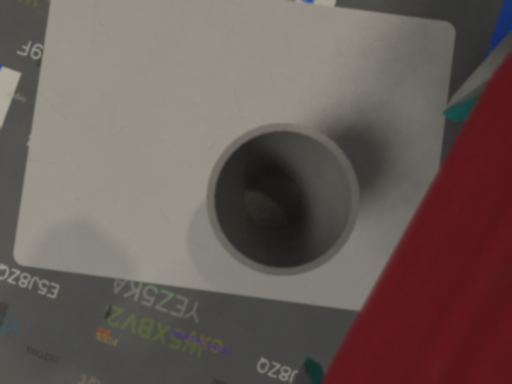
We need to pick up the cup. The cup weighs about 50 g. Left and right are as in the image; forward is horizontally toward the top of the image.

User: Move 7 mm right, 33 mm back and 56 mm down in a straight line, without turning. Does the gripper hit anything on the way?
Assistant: No
